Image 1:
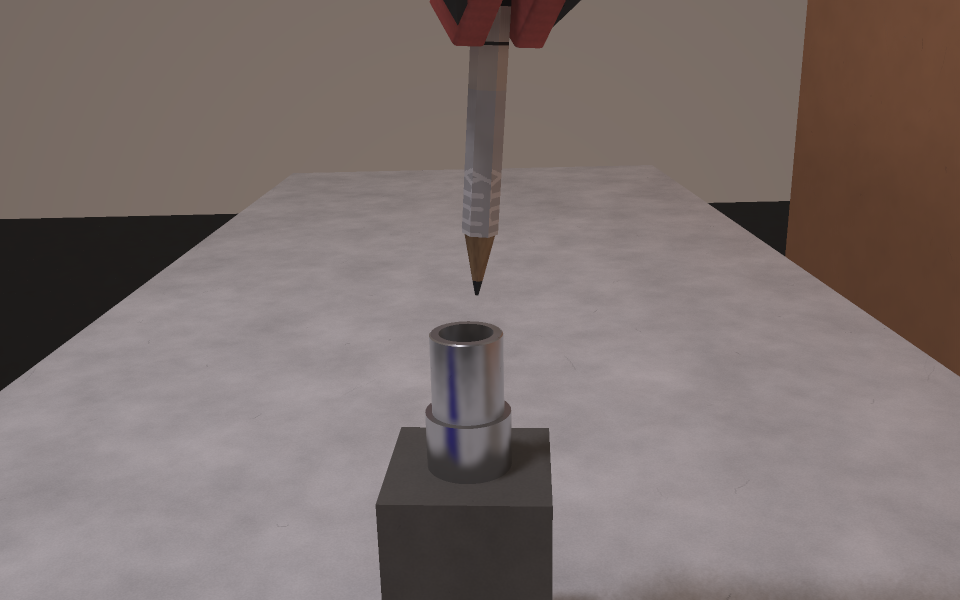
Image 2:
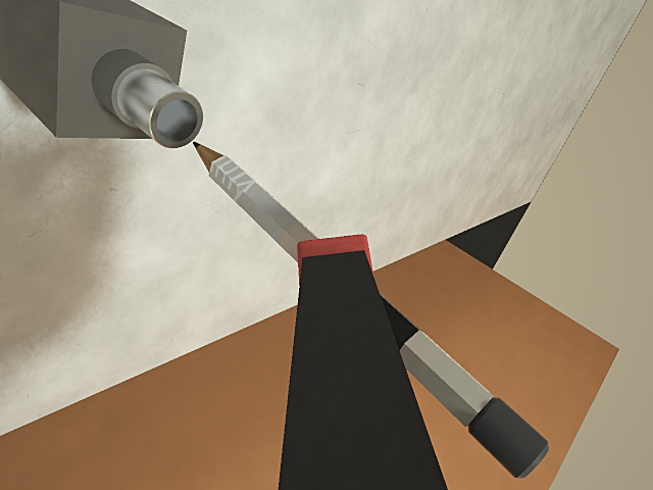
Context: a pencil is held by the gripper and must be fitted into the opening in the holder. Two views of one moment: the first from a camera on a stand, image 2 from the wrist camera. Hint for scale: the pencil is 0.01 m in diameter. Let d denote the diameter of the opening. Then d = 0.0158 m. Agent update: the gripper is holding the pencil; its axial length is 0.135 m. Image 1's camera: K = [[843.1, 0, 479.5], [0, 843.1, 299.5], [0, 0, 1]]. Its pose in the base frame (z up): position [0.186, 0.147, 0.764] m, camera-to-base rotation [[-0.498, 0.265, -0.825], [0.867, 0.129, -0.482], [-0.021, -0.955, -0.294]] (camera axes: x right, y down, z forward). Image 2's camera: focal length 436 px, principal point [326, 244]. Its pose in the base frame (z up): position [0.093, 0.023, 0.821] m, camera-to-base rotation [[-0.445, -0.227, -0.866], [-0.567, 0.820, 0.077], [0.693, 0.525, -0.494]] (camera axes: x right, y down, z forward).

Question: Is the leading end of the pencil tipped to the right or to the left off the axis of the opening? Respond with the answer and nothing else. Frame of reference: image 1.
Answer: left

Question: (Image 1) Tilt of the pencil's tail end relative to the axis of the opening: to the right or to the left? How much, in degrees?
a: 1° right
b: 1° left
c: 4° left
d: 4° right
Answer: d

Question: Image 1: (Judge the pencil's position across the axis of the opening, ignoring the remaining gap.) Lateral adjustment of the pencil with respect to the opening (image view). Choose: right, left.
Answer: Left

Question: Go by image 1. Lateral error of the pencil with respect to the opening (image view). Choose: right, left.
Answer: Right
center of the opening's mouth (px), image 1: [466, 332]
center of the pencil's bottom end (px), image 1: [476, 294]
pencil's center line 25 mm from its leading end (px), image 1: [481, 207]
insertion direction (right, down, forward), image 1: [0.02, 0.96, 0.29]
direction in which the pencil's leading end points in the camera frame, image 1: [-0.05, 0.95, 0.32]
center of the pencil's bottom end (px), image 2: [194, 142]
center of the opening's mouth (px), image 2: [177, 121]
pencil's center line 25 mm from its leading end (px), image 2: [233, 179]
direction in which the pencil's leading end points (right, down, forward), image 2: [-0.65, -0.59, 0.48]
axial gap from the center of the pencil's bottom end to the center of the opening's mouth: 11.1 mm
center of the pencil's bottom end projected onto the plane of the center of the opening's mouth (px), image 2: [177, 130]
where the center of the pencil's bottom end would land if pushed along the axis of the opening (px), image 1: [477, 332]

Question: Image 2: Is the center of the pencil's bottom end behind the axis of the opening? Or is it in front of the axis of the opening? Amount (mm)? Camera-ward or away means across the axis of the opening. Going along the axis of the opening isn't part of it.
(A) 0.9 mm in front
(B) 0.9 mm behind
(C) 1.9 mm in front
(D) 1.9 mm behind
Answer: D

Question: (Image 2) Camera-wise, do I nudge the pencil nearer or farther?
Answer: nearer
